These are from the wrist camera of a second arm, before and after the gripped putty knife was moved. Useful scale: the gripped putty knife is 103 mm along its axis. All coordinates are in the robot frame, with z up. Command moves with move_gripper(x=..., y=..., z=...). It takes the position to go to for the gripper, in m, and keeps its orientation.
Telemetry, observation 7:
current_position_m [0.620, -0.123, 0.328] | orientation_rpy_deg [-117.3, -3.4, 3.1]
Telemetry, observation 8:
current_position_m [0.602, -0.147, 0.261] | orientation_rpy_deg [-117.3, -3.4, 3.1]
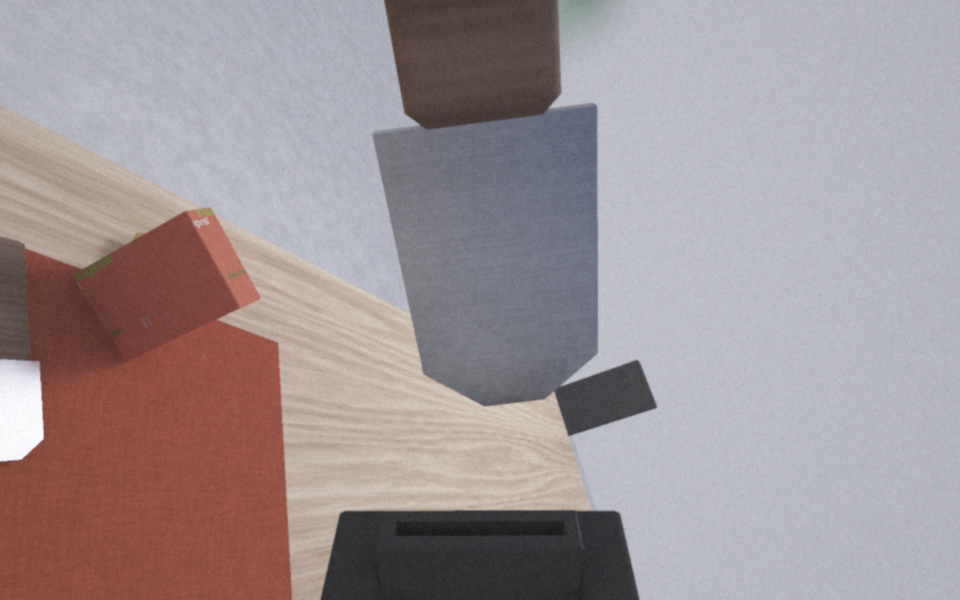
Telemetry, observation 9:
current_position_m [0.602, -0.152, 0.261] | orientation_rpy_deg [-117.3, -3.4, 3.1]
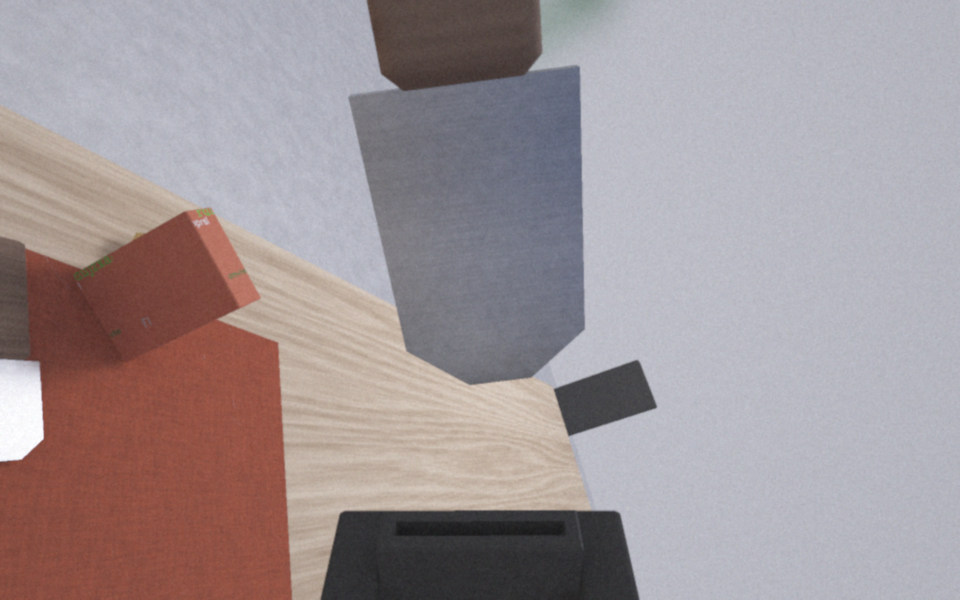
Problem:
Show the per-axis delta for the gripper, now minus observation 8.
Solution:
[0.000, -0.005, 0.000]
